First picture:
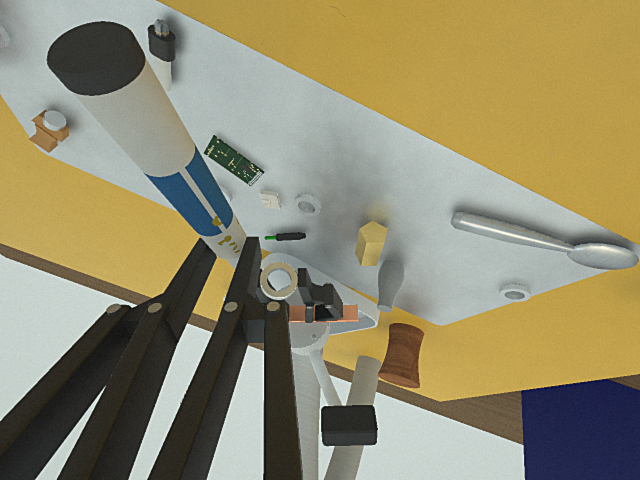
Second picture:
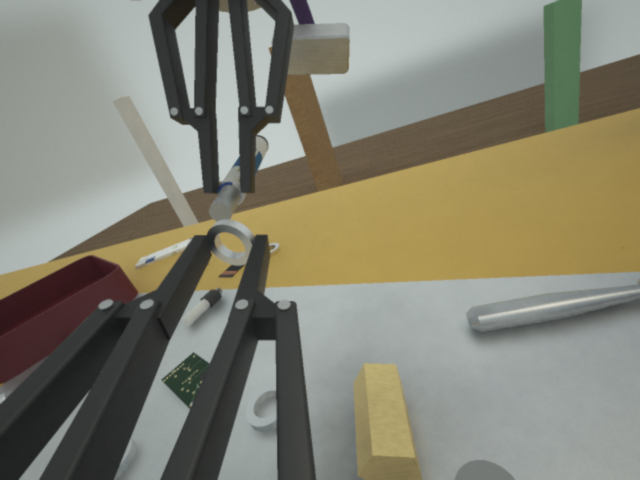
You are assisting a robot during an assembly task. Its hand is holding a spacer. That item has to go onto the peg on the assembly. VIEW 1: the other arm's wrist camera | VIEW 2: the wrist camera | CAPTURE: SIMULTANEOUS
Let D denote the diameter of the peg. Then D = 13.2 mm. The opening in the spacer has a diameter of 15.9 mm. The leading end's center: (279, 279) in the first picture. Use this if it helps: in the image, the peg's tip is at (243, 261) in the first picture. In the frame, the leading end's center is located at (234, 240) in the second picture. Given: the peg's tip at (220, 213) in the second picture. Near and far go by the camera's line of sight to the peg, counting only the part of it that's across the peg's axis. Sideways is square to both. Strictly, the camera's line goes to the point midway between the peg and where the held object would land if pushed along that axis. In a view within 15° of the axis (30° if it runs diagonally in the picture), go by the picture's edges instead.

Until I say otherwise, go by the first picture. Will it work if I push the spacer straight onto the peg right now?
Not yet. Swing the spacer's rear end 9.6° to the right and 7.0° toward the viewer, pivoting on its leading end. Move the spacer 12.7 mm to the left and 10.1 mm away from the viewer. Then slide it straight on.
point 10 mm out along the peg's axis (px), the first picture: (247, 267)
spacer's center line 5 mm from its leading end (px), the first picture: (278, 281)
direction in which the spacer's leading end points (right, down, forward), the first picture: [0.18, -0.41, -0.90]
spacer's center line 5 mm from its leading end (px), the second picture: (229, 245)
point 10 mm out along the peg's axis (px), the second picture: (215, 222)
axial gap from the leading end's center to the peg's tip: 29.8 mm
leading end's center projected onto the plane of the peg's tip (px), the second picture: (247, 210)
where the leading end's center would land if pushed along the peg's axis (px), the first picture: (271, 263)

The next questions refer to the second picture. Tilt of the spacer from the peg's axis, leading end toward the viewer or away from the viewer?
toward

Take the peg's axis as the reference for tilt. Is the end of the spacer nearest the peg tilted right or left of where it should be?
right

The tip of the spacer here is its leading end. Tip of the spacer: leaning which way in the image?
Right
